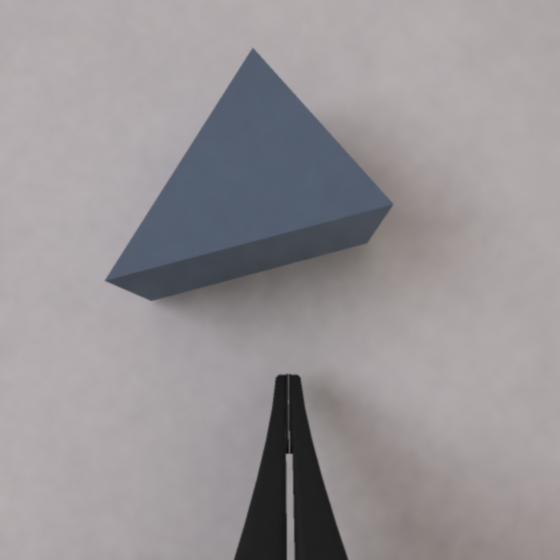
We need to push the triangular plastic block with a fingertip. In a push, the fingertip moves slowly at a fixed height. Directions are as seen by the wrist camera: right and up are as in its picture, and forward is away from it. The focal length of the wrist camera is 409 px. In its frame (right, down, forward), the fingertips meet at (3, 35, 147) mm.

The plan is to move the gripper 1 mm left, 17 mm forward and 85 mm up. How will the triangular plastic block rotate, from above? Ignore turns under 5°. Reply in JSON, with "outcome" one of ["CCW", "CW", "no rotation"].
{"outcome": "CCW"}

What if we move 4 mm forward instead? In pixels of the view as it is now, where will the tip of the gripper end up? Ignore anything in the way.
(287, 375)

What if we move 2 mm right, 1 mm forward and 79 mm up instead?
(293, 158)

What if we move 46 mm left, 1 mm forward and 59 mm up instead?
(161, 213)
